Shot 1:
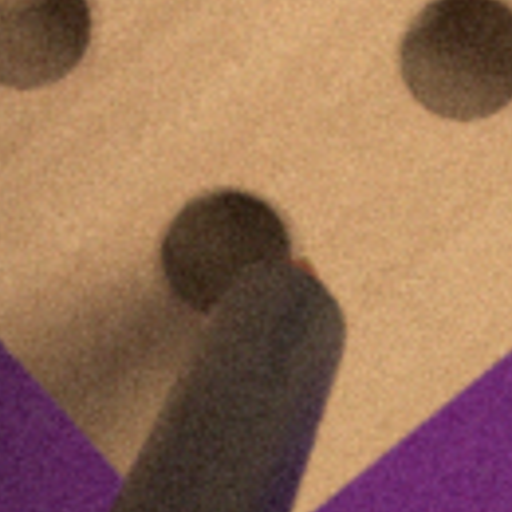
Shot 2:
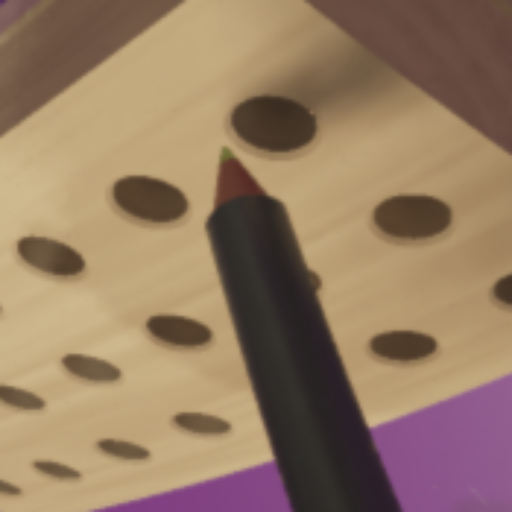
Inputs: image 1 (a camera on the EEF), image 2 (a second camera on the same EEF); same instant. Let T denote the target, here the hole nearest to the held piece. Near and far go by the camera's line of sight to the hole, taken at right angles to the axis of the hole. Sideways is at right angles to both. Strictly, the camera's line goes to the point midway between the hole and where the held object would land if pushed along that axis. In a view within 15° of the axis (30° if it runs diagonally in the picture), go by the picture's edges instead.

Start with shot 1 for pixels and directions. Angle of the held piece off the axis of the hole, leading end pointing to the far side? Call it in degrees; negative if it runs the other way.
8

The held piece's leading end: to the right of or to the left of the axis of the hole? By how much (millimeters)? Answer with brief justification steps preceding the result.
Leading end at (306, 262), hole at (228, 258)
Gap along the axis ≈ 2.6 mm
Pushed straight in, it lands at (299, 248)
Its miss has a component of 70.5 px right
Scale that way ≈ 12.95 px/mm
Offset = 70.5 / 12.95 = 5.4 mm
Final answer: 5.4 mm right

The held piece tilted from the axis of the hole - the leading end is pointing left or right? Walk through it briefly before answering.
Leading end at (306, 262)
30 mm back along its center line: (224, 460)
If it were straight, that would be at (402, 479)
The difference has a component of 158.9 px left
At about 16.7 px/mm, that's 158.9 / 16.7 = 9.5 mm
Its rear end leans asin(9.5 / 30) = 18° that way, so its leading end points right
Final answer: Right
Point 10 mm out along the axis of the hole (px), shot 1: (248, 317)
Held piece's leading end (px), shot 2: (224, 149)
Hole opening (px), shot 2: (273, 129)
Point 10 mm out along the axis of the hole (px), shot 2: (264, 195)
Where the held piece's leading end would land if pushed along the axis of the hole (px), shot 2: (227, 132)
